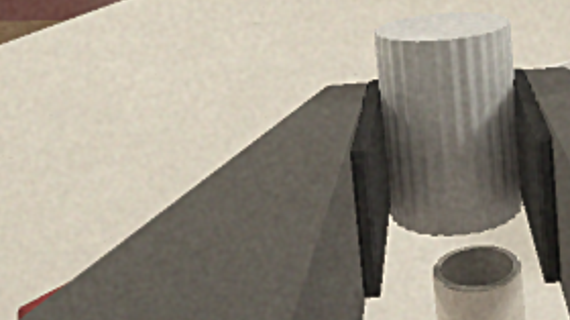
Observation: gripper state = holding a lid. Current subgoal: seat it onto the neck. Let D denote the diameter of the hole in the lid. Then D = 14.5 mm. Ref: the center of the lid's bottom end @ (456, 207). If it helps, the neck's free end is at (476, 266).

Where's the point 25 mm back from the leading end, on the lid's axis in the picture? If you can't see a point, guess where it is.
(443, 43)

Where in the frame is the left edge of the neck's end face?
(432, 270)

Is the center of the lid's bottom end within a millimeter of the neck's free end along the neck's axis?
No

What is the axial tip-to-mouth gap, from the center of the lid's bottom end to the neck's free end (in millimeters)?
8 mm

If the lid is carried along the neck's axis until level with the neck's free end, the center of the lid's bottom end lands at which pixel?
(460, 256)

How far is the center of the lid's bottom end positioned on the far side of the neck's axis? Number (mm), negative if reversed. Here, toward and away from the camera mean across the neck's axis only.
+3

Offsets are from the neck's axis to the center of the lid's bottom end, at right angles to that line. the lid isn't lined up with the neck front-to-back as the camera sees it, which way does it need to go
forward, toward the camera
